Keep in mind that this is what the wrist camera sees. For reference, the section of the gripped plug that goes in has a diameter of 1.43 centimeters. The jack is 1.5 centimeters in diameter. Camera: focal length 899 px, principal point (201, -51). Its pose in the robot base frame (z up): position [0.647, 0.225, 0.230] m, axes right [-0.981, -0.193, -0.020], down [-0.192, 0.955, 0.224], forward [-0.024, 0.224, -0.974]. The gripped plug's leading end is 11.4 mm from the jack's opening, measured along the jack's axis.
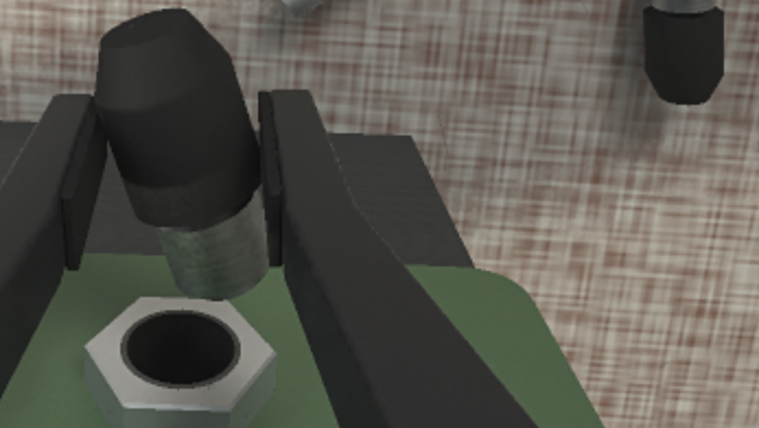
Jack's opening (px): (180, 346)
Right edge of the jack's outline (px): (235, 349)
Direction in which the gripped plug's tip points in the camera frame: [0.29, 0.93, 0.23]
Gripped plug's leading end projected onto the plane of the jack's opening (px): (226, 350)

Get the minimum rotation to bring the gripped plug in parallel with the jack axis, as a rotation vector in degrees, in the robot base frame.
[1, 0, -19]

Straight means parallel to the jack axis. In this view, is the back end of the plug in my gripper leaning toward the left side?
Yes

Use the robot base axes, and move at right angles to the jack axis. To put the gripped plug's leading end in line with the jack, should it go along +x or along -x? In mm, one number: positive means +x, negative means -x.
6.2

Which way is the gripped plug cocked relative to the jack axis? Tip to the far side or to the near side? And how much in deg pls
Far side, 1.5°

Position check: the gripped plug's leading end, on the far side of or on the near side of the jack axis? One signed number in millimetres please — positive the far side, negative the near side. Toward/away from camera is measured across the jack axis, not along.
-0.4

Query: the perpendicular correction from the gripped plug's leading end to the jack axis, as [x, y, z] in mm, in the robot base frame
[6.2, 1.0, -0.4]

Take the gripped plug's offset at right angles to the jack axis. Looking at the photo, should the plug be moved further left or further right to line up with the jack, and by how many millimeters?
Further left, 6.3 mm

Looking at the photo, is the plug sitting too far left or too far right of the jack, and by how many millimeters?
Too far right, 6.3 mm
